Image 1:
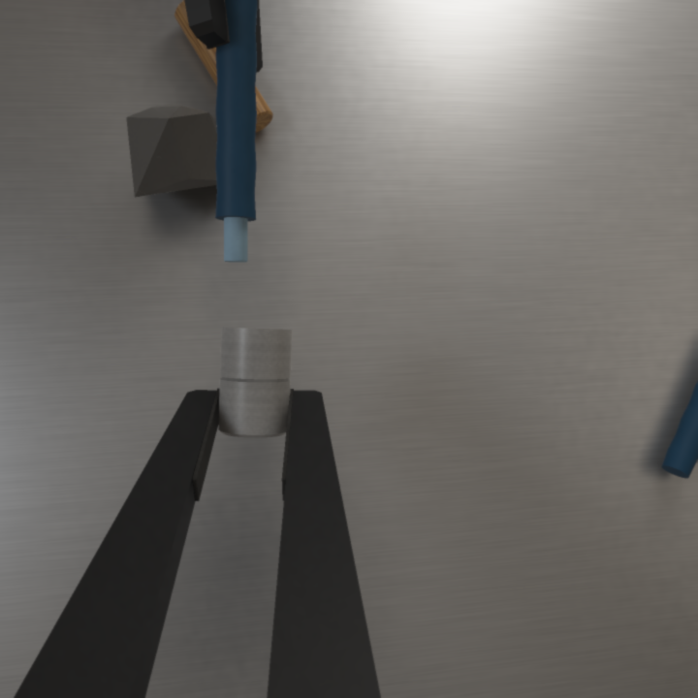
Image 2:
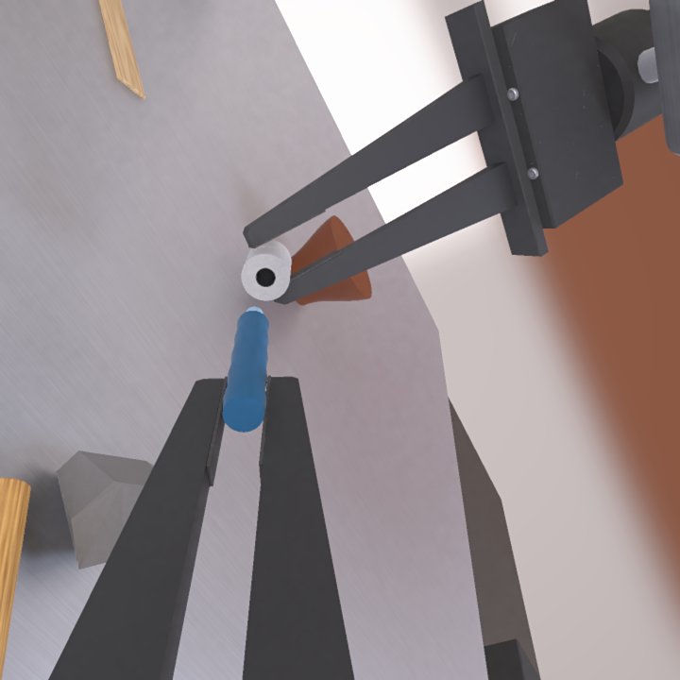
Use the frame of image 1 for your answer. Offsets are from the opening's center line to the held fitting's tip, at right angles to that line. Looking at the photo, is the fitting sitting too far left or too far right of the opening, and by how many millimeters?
Too far left, 5.4 mm
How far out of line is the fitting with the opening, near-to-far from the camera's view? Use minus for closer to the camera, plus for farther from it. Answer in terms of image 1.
+6.2 mm
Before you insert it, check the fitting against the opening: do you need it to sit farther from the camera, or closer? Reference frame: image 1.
Closer
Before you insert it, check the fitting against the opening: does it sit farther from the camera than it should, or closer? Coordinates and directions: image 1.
Farther
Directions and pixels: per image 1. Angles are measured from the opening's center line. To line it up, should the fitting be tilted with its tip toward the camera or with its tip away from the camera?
Tilt it 2° with its tip toward the camera.
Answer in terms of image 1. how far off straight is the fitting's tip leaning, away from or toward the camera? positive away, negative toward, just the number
+2°
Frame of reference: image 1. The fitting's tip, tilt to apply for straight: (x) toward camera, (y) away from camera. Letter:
x
